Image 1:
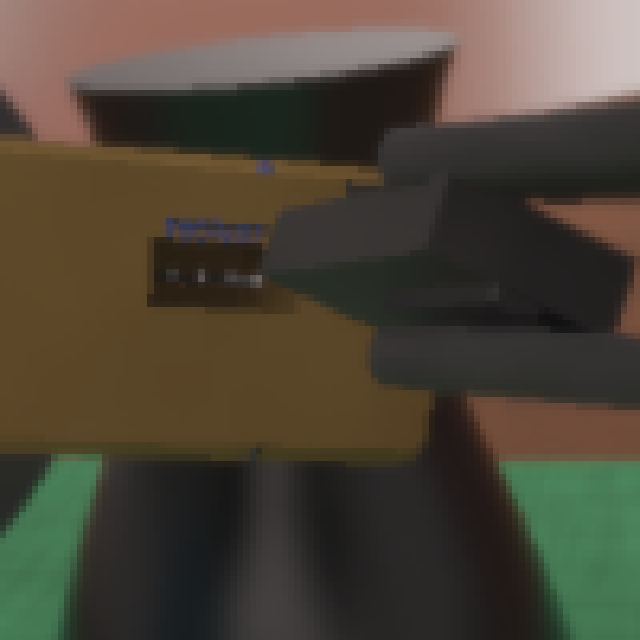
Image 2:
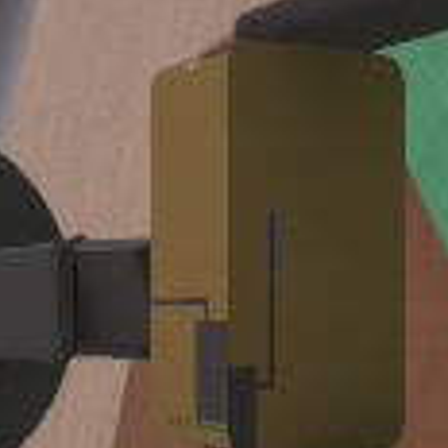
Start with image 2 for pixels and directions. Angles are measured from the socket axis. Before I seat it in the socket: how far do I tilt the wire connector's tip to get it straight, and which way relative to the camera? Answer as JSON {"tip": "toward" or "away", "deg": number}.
{"tip": "toward", "deg": 3}
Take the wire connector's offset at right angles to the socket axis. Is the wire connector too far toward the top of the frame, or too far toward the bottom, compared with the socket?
Too far toward the bottom
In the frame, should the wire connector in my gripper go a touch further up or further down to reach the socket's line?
up
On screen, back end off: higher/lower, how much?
Higher, 2°
